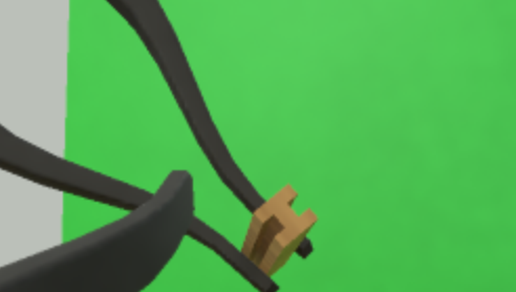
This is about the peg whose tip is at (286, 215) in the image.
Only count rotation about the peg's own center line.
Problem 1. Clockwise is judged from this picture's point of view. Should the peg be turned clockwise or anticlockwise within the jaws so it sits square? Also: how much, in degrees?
Anticlockwise, 8°
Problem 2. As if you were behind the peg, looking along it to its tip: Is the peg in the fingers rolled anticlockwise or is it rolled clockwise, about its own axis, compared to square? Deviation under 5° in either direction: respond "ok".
Anticlockwise
